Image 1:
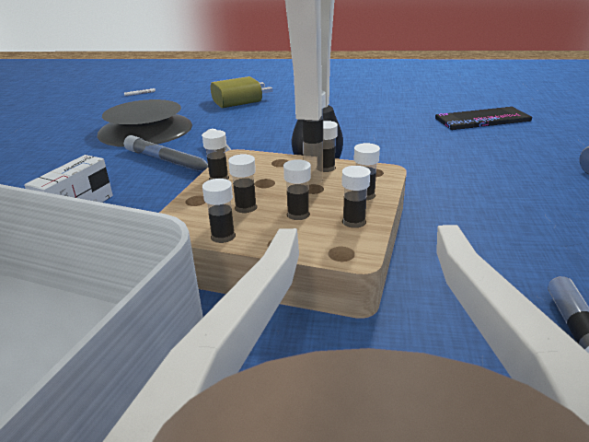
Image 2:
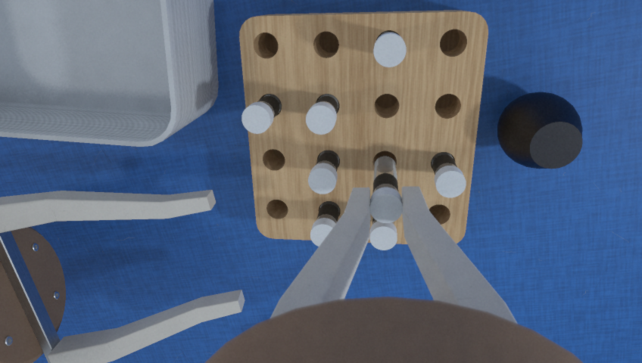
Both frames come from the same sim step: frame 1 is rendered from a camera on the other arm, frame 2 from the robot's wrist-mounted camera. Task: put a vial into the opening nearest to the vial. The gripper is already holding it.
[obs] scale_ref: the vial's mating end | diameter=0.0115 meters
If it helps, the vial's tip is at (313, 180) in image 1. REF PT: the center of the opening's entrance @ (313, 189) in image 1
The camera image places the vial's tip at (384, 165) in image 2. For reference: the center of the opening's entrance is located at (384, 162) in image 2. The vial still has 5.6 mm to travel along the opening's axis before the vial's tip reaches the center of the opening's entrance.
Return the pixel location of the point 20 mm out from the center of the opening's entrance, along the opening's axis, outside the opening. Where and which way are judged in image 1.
(313, 158)
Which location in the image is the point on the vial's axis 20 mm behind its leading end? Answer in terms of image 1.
(313, 149)
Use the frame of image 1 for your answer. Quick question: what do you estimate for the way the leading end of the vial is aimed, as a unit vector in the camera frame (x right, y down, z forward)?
[0.03, 0.86, 0.51]
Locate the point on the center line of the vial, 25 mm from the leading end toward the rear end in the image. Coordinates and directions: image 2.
(385, 184)
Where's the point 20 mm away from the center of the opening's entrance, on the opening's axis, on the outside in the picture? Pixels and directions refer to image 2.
(385, 175)
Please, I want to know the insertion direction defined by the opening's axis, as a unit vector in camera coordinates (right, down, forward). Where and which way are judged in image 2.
[0.12, -0.38, 0.92]
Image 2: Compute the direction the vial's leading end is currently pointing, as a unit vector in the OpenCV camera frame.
[0.12, -0.38, 0.92]
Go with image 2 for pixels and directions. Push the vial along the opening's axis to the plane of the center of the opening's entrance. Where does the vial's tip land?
(384, 162)
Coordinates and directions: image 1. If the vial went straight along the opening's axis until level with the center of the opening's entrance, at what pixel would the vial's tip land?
(313, 189)
